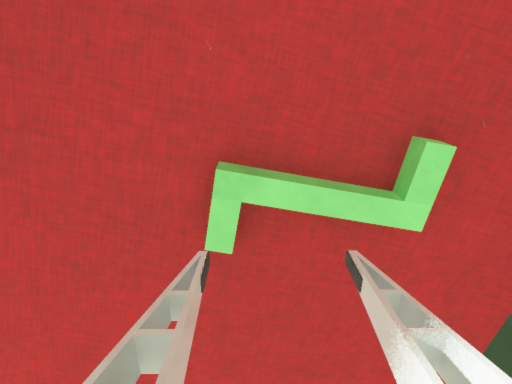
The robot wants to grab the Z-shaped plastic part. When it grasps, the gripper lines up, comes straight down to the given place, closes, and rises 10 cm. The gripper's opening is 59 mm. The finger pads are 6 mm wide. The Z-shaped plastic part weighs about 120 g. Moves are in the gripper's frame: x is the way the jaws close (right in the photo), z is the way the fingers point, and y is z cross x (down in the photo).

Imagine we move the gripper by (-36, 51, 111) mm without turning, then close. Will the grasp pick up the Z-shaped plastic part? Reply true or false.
true

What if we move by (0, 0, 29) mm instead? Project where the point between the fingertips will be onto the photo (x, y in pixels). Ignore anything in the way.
(273, 226)

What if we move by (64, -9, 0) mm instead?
(429, 237)

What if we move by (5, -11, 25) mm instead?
(285, 209)

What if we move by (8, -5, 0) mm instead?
(297, 246)

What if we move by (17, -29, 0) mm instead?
(320, 195)

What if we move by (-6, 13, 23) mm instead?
(262, 253)

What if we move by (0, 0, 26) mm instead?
(274, 229)

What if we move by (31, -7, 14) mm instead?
(341, 227)
